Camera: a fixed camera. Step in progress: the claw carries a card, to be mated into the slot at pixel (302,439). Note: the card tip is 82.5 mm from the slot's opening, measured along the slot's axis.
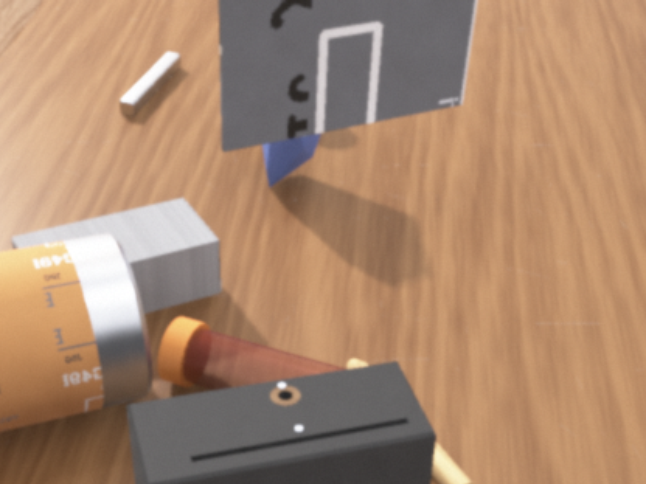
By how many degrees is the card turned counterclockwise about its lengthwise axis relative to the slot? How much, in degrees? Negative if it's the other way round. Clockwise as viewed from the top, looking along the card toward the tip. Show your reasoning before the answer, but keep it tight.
Across its tip, its midline runs from [229, 150] to [455, 105]
Matched to the slot, that would run from [222, 139] to [464, 115]
So it's rolled about 9° counterclockwise
Answer: 9
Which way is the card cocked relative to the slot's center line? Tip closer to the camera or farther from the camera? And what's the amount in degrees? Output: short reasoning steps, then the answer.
If it were straight, the card would be seen about 63° from end-on
It's seen about 59° from end-on
Its top leans 63 - 59 = 4° closer to the camera, so its tip points farther from the camera
Answer: Farther, 4°
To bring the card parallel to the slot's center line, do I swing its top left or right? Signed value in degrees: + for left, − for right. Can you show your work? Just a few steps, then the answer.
Tip at [347, 127]
20 mm back along its center line: [353, 36]
If it were straight, that would be at [351, 32]
The difference has a component of 1.9 px right
At about 5.22 px/mm, that's 1.9 / 5.22 = 0.4 mm
Its top leans asin(0.4 / 20) = 1° that way, so its tip points left
Answer: 1
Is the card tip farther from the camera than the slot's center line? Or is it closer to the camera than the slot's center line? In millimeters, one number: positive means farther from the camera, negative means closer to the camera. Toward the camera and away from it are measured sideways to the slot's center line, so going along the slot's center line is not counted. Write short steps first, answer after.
Tip at [347, 127], slot at [302, 439]
Gap along the axis ≈ 82.5 mm
Pushed straight in, it lands at [334, 426]
Its miss has a component of 13.5 px farther from the camera
Scale that way ≈ 2.73 px/mm
Offset = 13.5 / 2.73 = 4.9 mm
Answer: 4.9
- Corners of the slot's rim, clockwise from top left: [192, 456], [405, 418], [407, 423], [193, 461]
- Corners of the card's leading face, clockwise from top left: [228, 149], [454, 104], [456, 106], [230, 151]
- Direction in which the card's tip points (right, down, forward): [-0.09, 0.72, 0.69]
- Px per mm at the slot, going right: 4.1
